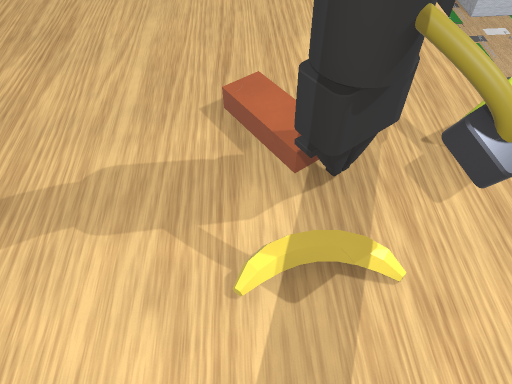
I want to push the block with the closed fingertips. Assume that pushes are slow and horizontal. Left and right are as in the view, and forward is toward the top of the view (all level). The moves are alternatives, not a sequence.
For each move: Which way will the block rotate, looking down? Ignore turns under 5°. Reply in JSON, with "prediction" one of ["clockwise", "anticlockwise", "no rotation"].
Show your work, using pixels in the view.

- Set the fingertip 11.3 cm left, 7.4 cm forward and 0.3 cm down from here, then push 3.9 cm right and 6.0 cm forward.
Center of mass: [275, 118]
Path: [217, 118] to [255, 83]
Looking along the push, its line passes 5.4 cm left of the center of mass.
Pushing on the left turns it clockwise.
Answer: {"prediction": "clockwise"}

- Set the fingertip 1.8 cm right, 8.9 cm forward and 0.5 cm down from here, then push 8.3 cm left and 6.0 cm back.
Center of mass: [275, 118]
Path: [342, 109] to [263, 150]
Looking along the push, its line passes 2.4 cm left of the center of mass.
Pushing on the left turns it clockwise.
Answer: {"prediction": "clockwise"}

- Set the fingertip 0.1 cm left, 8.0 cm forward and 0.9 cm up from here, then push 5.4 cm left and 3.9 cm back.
Center of mass: [275, 118]
Path: [327, 104] to [274, 131]
Looking along the push, its line passes 2.0 cm left of the center of mass.
Pushing on the left turns it clockwise.
Answer: {"prediction": "clockwise"}

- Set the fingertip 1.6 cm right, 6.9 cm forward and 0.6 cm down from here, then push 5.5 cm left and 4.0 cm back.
Center of mass: [275, 118]
Path: [343, 122] to [291, 150]
Looking along the push, its line passes 3.9 cm left of the center of mass.
Pushing on the left turns it clockwise.
Answer: {"prediction": "clockwise"}
